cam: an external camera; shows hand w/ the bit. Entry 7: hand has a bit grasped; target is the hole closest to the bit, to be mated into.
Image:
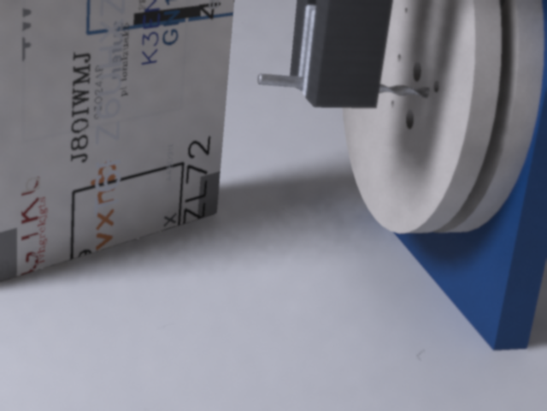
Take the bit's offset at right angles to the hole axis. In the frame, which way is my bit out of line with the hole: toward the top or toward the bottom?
bottom

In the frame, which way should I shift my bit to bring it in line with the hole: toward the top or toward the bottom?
top

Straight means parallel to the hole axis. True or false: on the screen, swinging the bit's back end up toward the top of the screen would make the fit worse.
True

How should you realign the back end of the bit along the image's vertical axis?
Tilt it down

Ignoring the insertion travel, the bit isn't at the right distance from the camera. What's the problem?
It's too far from the camera.

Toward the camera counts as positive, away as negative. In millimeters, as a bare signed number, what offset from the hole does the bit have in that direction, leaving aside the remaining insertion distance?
-1.7
